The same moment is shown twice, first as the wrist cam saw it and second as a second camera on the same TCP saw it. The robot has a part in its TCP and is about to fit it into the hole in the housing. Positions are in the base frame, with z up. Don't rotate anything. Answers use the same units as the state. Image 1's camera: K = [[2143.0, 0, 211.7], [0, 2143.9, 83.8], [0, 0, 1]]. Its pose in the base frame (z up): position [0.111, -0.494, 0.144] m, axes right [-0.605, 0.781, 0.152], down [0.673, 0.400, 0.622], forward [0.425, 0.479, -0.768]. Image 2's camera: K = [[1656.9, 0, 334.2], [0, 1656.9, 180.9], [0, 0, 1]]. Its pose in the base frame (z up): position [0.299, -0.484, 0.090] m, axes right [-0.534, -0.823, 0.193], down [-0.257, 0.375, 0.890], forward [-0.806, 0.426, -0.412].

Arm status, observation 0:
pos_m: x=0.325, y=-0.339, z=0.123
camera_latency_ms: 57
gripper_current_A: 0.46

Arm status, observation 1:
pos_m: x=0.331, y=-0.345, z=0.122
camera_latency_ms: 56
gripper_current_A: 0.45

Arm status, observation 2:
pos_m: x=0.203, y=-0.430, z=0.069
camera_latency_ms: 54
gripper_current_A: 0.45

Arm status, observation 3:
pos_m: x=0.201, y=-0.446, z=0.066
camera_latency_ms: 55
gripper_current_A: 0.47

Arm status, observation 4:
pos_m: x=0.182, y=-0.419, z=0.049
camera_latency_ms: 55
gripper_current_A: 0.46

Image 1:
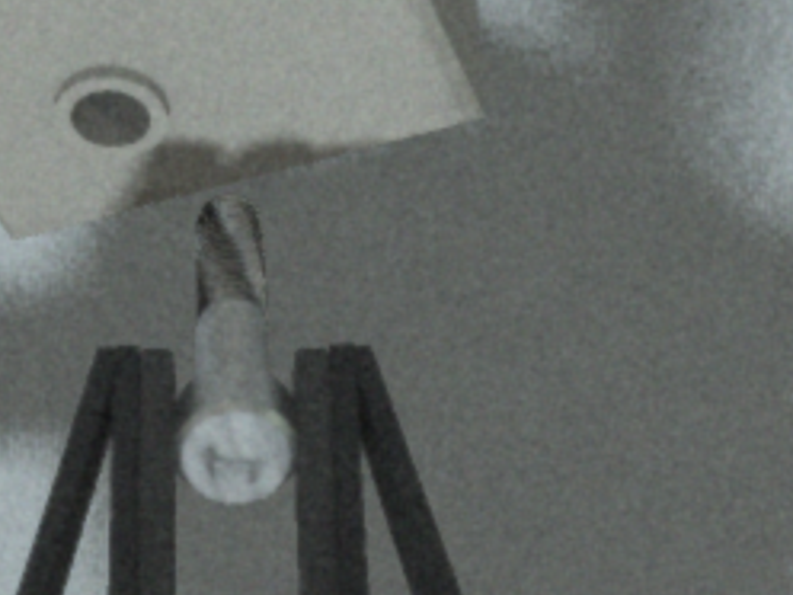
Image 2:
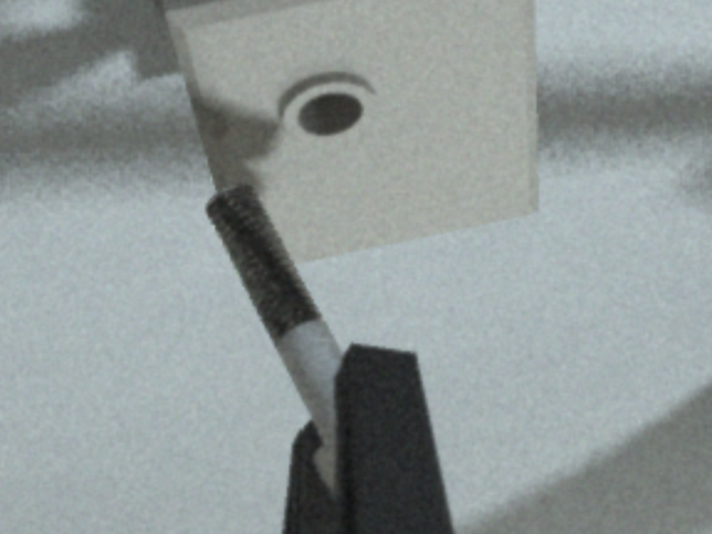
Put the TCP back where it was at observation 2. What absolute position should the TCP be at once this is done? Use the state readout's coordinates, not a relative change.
x=0.203, y=-0.430, z=0.069
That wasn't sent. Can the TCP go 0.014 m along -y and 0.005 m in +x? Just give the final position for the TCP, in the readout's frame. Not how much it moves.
x=0.187, y=-0.433, z=0.049
